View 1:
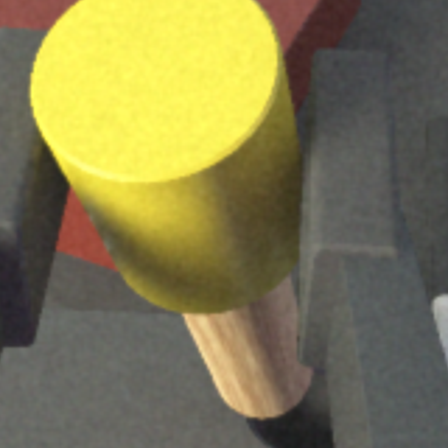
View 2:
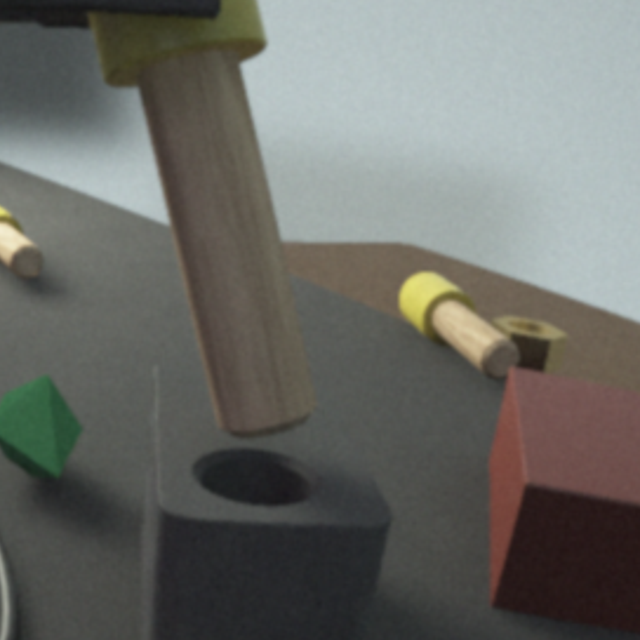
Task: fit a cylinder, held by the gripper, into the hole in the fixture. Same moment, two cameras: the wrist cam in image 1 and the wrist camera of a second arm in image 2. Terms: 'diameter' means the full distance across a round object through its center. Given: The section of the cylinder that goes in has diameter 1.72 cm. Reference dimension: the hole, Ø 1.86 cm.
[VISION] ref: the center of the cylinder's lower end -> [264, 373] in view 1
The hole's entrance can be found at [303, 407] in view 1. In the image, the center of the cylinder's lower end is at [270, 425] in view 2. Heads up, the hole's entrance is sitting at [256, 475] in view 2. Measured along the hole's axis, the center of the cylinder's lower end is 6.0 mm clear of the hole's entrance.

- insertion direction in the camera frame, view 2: [-0.11, 0.94, 0.33]
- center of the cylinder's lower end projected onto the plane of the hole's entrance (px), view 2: [266, 457]
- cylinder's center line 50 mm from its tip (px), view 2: [202, 133]
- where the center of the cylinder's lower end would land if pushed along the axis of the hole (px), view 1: [263, 394]

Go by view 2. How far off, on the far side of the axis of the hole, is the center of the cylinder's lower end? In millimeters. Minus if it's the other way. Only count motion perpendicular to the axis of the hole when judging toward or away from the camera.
+8
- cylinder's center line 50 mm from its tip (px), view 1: [222, 255]
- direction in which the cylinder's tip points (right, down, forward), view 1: [0.14, 0.53, 0.84]

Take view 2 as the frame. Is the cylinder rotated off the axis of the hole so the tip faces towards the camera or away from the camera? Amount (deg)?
towards, 7°

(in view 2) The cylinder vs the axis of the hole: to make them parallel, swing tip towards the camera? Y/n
no
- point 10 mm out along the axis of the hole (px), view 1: [308, 373]

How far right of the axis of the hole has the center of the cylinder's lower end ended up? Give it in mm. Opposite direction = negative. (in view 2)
+1

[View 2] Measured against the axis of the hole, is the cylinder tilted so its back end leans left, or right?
left

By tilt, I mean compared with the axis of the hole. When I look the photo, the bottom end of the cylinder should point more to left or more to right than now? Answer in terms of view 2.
left

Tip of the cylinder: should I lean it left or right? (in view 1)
Left.

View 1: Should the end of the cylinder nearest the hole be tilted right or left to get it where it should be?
left

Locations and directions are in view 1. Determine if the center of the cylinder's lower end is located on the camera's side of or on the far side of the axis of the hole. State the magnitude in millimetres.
far side, 2 mm

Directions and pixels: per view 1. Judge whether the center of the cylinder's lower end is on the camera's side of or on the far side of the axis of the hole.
far side
